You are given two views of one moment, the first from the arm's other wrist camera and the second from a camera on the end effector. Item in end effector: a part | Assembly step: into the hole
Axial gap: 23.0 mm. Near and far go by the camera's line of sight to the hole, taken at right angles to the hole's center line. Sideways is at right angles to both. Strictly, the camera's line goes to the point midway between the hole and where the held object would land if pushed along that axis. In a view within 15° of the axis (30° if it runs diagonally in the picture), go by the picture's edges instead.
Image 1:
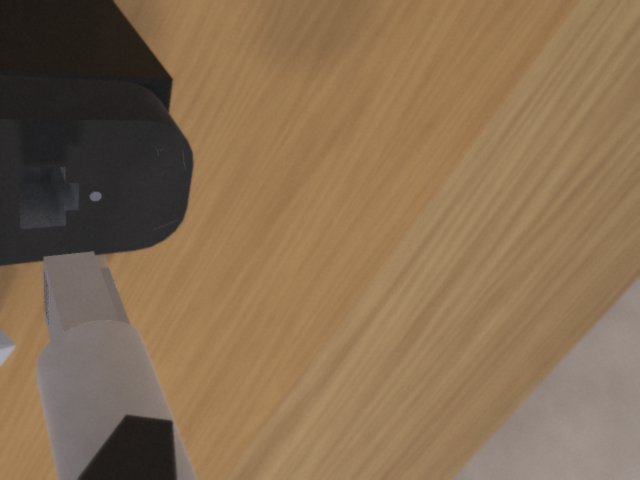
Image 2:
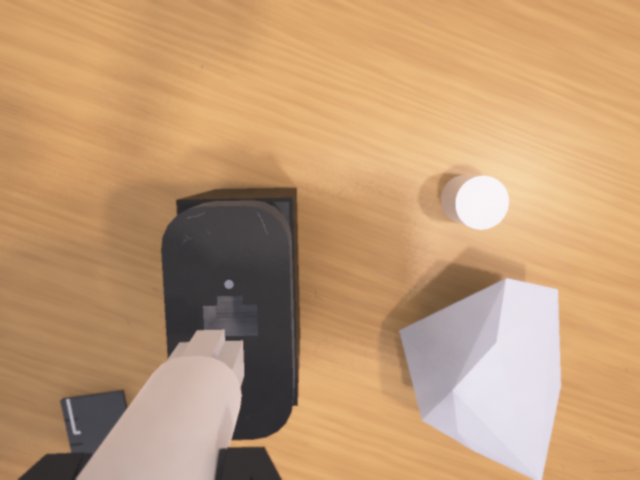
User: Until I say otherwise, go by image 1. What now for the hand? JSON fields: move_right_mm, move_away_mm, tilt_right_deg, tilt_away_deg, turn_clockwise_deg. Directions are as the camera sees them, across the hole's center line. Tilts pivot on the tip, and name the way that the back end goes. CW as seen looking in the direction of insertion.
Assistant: {"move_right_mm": 0.0, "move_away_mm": 0.1, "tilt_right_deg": 0, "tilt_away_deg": 0, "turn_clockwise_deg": 0}
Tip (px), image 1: (68, 283)
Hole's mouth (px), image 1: (42, 198)
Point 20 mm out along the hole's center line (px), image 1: (64, 271)
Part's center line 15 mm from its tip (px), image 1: (90, 358)
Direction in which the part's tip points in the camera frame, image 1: [-0.48, -0.60, 0.64]
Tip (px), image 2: (212, 358)
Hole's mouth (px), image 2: (230, 320)
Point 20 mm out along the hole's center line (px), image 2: (215, 352)
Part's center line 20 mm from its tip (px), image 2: (187, 409)
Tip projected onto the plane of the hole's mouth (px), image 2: (230, 320)
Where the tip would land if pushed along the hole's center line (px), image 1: (42, 198)
